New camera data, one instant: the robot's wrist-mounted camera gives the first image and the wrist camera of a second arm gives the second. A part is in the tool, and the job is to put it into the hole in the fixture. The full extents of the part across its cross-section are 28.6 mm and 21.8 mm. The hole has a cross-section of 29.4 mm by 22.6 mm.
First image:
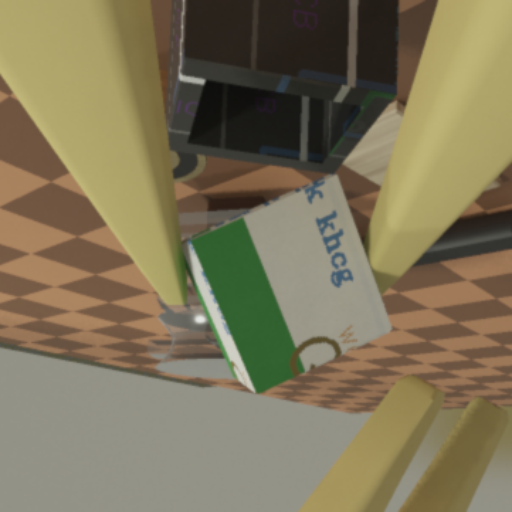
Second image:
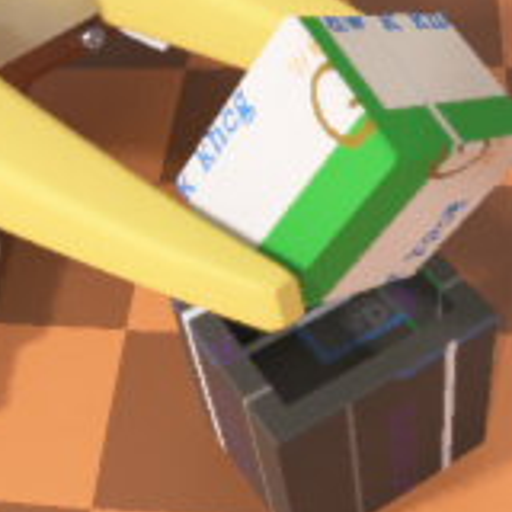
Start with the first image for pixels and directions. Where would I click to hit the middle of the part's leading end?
(249, 210)
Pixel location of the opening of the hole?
(270, 126)
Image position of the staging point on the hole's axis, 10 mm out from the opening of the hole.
(268, 175)
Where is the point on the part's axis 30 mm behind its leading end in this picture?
(307, 353)
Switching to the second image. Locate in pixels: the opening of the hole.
(330, 304)
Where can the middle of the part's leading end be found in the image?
(296, 234)
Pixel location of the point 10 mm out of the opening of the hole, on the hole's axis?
(325, 262)
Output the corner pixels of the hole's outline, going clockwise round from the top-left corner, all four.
(206, 300), (369, 214), (456, 307), (285, 407)
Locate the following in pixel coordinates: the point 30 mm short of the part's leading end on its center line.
(419, 80)
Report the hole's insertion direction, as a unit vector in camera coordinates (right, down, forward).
[0.00, 0.74, 0.67]
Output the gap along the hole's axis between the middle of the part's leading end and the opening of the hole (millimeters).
17.7 mm
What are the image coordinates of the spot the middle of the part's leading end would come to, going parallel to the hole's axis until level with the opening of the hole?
(306, 312)
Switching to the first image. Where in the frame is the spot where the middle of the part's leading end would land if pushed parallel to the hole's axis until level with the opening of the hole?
(253, 121)
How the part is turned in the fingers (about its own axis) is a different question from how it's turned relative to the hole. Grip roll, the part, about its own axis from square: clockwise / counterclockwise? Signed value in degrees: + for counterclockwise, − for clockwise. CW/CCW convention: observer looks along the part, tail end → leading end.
-12
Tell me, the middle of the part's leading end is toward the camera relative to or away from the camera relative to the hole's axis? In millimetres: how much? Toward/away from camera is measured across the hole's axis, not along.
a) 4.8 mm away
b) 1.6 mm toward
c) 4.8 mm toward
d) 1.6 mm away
b
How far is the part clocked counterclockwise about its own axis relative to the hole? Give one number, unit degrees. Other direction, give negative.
4
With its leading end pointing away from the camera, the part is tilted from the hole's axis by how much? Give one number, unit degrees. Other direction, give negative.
-23
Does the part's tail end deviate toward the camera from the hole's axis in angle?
no
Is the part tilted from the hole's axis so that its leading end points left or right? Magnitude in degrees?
left, 25°
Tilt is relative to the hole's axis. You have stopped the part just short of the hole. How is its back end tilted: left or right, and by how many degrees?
Right, 25°
